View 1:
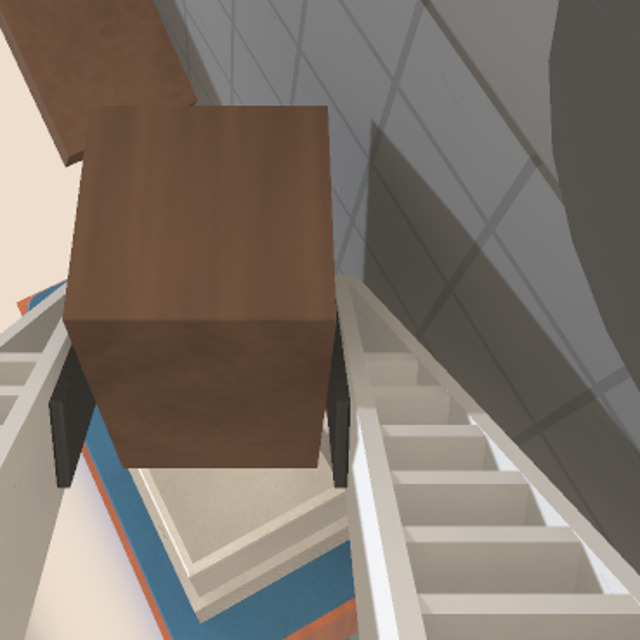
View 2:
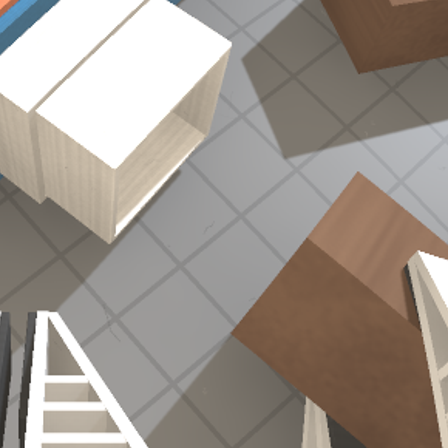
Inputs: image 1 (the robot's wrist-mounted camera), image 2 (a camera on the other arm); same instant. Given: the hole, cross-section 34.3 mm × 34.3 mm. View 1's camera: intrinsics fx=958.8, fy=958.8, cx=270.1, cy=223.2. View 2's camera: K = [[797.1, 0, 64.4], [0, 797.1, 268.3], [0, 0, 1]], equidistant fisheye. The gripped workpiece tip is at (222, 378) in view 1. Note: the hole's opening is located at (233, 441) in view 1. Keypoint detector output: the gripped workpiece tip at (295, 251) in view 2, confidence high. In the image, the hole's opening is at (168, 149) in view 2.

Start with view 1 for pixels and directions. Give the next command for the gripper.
Tilt the gripped workpiece's tail end 2.2° to the left, pivoting on its tip. Twist it 28.0° anticlockwise, as seen from its tail end. Then push it straight in.
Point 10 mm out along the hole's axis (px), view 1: (230, 423)
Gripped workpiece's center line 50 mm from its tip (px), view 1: (205, 213)
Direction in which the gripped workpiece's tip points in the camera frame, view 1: [0.00, 0.54, 0.84]
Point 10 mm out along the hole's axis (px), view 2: (206, 176)
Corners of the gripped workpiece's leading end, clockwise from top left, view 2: (357, 170), (306, 237), (287, 261), (230, 333)
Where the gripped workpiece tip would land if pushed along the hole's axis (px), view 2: (165, 153)
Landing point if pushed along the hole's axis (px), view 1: (236, 446)
